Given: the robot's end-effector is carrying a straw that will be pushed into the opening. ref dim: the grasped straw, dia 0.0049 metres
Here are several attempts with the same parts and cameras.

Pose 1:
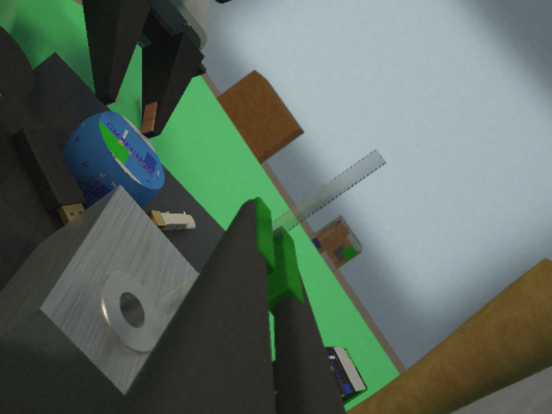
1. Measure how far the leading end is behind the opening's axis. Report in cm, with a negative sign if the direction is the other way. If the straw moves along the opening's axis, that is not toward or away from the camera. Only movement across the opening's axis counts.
+0.19
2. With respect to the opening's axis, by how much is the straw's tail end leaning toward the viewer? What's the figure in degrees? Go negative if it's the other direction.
-0.1
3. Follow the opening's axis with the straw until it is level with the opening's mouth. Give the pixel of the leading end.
(143, 322)

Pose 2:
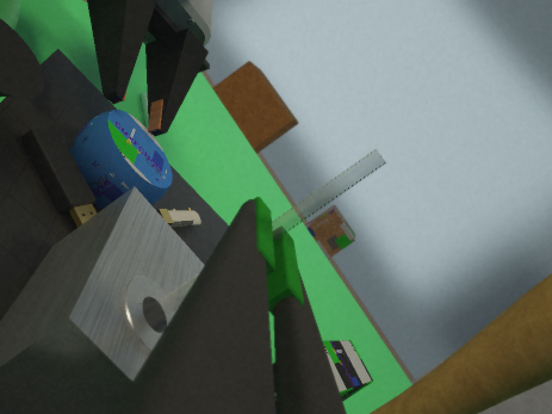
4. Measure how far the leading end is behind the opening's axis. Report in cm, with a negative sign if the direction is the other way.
0.00
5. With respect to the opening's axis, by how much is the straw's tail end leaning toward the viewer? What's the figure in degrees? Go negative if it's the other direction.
0.0
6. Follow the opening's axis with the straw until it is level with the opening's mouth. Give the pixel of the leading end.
(154, 314)

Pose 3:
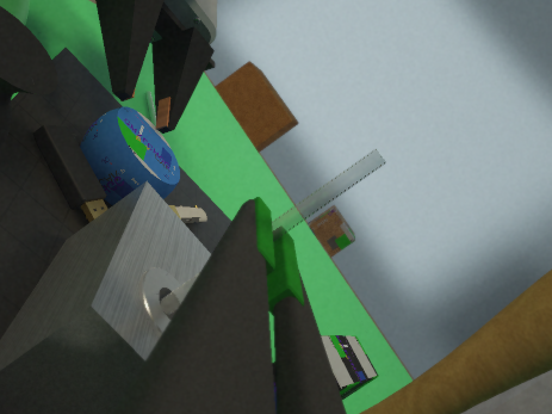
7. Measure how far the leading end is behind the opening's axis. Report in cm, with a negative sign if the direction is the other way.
-0.34
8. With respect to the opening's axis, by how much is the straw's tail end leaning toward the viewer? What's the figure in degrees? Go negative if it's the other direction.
0.0
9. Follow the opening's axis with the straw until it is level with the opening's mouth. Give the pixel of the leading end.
(165, 306)

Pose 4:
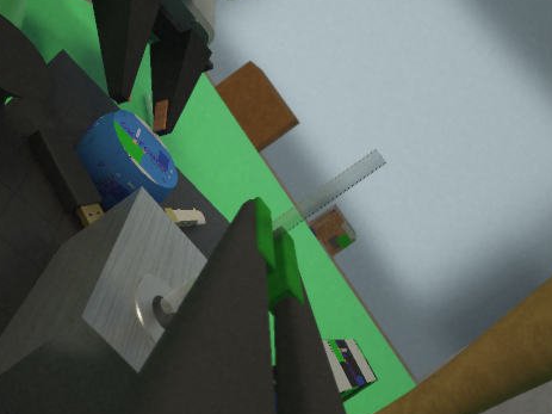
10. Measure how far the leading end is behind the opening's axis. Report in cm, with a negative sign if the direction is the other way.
-0.16
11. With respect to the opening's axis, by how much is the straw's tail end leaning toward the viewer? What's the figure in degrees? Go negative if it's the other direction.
-0.1
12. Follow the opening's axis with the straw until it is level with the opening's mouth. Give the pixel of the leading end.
(159, 310)
